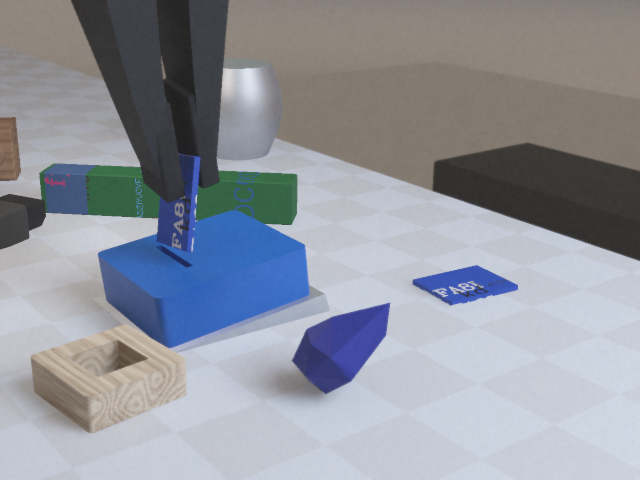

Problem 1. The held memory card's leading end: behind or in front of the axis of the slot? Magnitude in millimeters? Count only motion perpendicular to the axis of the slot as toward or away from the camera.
In front, 1.2 mm

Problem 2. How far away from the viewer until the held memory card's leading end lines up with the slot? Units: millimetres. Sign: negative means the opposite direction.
1.2

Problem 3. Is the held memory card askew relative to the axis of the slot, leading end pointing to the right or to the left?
Left

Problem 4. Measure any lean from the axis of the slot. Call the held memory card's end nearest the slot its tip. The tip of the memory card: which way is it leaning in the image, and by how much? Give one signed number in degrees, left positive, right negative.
13°

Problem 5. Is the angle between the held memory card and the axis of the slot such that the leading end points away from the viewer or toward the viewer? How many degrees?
Toward, 15 degrees

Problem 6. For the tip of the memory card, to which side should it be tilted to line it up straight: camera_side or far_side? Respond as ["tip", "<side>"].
["tip", "far_side"]

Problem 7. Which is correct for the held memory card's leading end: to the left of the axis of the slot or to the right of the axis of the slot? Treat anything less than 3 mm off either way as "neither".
neither

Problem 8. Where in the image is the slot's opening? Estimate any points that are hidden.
[173, 256]

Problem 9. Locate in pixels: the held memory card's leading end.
[174, 246]

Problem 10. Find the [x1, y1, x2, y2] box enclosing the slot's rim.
[154, 244, 193, 267]

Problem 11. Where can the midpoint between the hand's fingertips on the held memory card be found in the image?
[181, 182]

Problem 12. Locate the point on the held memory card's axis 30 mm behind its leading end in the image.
[180, 160]

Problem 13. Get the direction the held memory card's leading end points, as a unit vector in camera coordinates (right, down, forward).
[-0.10, 0.99, 0.11]

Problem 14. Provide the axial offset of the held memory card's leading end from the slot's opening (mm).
3.9 mm

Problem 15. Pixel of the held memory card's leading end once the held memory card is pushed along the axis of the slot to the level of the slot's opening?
[175, 257]

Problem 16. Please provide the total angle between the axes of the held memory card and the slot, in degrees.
20 degrees
